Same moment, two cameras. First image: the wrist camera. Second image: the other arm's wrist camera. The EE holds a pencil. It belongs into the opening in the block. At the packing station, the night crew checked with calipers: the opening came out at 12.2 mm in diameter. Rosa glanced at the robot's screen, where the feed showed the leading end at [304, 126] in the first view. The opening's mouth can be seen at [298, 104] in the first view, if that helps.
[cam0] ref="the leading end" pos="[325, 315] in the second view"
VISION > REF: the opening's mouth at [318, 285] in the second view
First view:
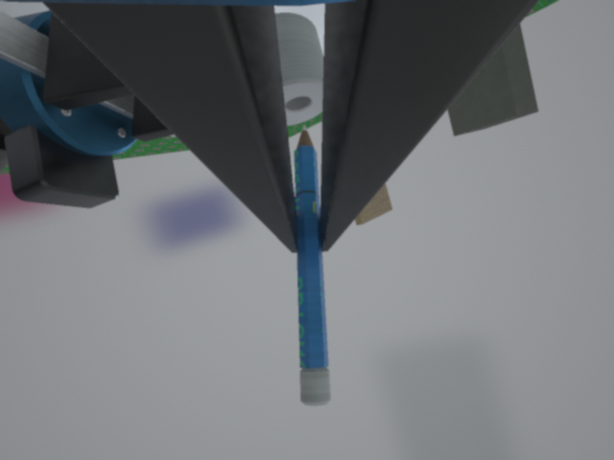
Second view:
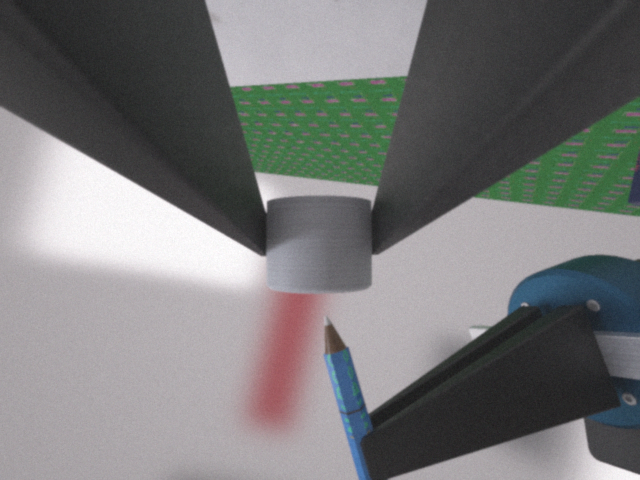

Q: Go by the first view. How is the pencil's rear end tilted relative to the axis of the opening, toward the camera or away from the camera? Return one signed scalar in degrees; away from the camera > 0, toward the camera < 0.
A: -14.6
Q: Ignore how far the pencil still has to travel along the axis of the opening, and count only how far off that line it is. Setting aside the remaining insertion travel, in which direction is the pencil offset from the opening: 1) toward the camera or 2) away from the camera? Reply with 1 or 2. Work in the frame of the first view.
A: 1
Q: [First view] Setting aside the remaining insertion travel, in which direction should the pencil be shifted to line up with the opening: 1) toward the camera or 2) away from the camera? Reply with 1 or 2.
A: 2
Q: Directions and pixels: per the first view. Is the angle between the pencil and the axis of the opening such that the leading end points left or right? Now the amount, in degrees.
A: Right, 9.5 deg
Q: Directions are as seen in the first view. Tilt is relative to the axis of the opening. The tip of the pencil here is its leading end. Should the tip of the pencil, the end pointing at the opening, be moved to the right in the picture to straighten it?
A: No
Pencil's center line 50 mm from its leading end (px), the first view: [308, 232]
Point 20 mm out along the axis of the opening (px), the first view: [308, 146]
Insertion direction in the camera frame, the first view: [-0.23, -0.97, 0.11]
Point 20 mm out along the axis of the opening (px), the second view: [319, 338]
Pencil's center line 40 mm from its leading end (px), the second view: [356, 422]
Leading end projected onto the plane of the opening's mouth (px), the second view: [325, 285]
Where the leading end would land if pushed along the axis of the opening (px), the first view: [298, 101]
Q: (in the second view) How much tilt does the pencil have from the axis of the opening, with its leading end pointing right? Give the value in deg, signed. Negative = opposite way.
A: -16.2
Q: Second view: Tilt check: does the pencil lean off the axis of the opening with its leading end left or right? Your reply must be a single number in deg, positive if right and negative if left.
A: -16.2
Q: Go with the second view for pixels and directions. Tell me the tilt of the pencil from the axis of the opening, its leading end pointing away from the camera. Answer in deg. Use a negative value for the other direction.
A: +6.4
